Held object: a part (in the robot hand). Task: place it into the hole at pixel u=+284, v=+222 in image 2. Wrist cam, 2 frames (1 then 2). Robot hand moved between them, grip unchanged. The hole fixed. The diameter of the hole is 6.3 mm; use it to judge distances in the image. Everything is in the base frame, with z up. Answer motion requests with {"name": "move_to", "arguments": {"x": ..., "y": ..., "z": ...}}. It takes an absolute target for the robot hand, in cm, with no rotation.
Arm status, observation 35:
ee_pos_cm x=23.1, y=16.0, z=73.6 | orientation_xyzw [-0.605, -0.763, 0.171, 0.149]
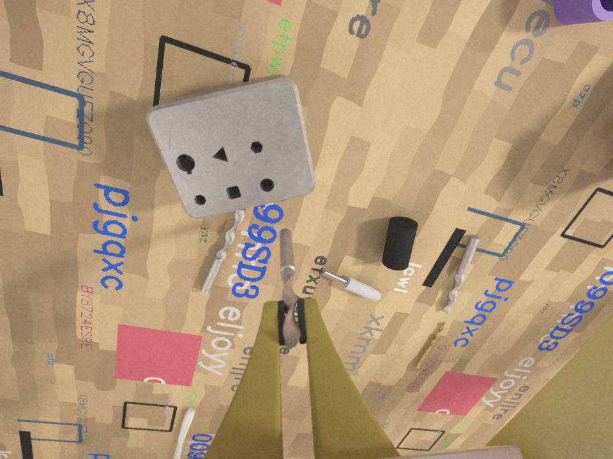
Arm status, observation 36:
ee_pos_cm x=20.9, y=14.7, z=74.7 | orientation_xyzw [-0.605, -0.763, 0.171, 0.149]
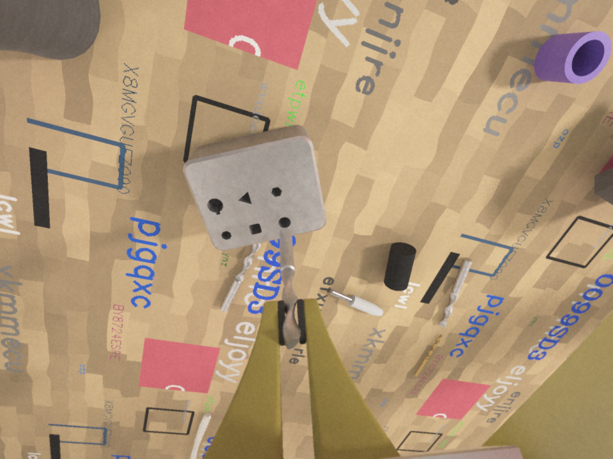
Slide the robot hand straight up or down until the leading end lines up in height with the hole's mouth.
{"name": "move_to", "arguments": {"x": 20.9, "y": 14.7, "z": 73.4}}
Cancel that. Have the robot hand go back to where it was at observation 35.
{"name": "move_to", "arguments": {"x": 23.1, "y": 16.0, "z": 73.6}}
